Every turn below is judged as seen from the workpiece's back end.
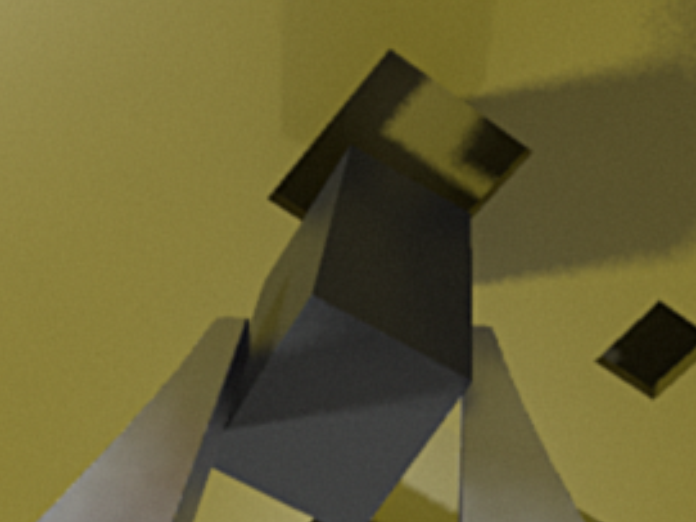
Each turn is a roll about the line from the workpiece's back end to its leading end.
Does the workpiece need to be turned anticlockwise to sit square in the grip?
yes
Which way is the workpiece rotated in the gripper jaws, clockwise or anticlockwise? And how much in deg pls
30.0° clockwise
